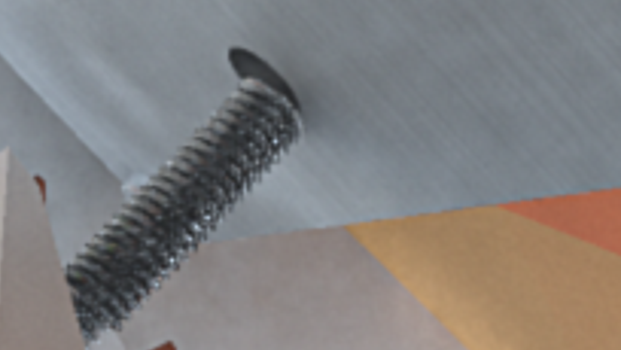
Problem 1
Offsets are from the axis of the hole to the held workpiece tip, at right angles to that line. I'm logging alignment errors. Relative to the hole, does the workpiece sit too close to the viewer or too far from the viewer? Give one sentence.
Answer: It sits too far from the viewer.

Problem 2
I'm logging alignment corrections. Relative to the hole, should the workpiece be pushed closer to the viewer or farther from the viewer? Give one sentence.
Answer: It should be pushed closer to the viewer.

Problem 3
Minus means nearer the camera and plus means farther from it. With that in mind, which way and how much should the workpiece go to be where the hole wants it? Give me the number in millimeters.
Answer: -1.1 mm

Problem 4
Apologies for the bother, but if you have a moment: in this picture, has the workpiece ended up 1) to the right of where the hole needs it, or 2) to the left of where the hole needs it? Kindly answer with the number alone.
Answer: 1

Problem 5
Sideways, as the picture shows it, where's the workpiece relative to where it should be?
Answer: Too far right
